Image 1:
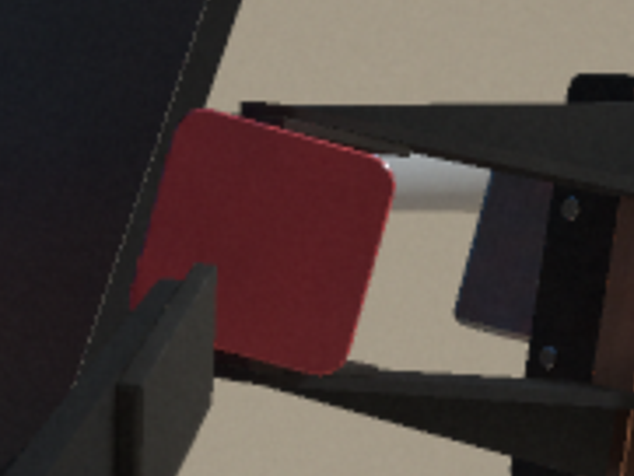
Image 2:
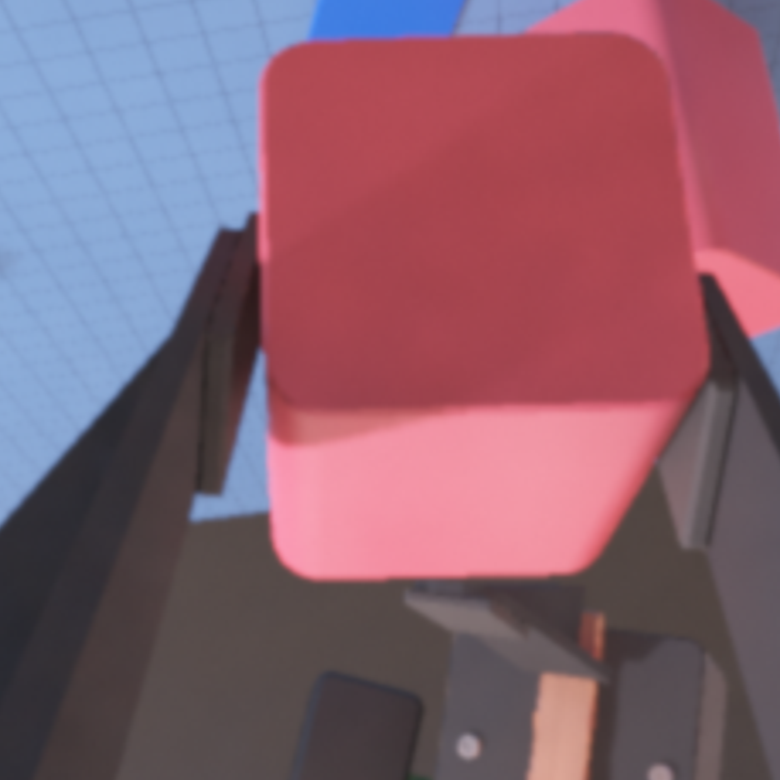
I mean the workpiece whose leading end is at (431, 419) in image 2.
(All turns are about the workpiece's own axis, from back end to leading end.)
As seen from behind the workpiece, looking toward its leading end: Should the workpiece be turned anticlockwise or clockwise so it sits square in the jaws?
clockwise
